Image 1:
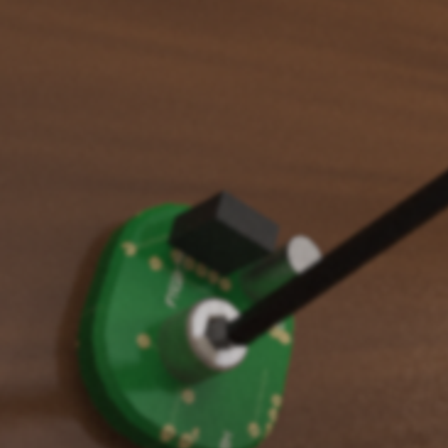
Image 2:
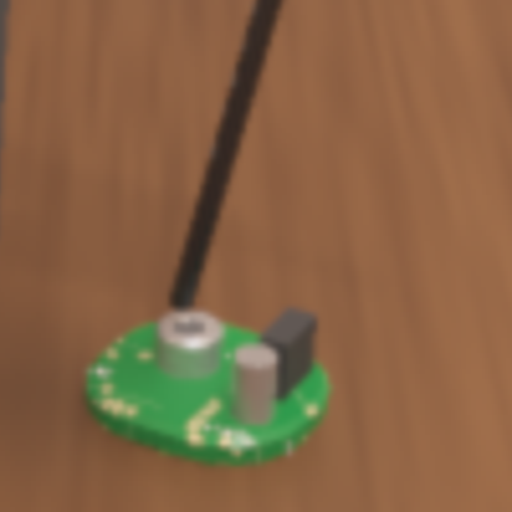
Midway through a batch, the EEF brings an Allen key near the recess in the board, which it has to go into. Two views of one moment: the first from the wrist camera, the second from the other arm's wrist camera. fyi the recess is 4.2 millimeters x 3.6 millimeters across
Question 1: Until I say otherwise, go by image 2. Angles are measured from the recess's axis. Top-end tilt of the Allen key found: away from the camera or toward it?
The top end is tilted 6° toward the camera.

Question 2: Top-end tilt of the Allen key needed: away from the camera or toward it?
The top end needs tilting 6° away from the camera.

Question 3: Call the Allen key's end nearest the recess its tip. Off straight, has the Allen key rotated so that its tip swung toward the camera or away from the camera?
Away from the camera

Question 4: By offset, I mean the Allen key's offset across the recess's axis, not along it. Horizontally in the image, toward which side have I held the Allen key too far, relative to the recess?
The left.

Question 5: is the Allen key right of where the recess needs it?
no

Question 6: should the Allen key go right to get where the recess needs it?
yes

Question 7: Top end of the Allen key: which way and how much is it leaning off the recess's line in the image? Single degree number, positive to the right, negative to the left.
11°

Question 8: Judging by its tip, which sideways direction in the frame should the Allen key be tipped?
Right

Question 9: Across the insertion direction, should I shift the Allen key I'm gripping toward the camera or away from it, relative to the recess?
I should shift it toward the camera.

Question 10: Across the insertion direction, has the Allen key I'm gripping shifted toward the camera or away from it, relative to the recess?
It has shifted away from the camera.
